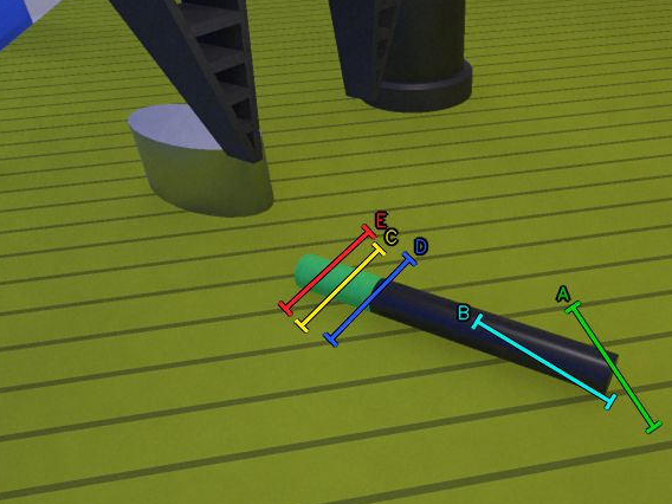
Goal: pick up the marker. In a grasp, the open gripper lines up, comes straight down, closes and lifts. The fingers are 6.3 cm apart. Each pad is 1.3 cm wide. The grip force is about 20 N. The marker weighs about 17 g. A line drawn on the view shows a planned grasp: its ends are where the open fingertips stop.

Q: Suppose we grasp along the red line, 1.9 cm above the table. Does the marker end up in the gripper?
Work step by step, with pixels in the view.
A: Open fingertips: [285, 308] and [368, 231]
Way in: clear.
Between the pads: nothing. They close 0.3 cm short of it.
Answer: No
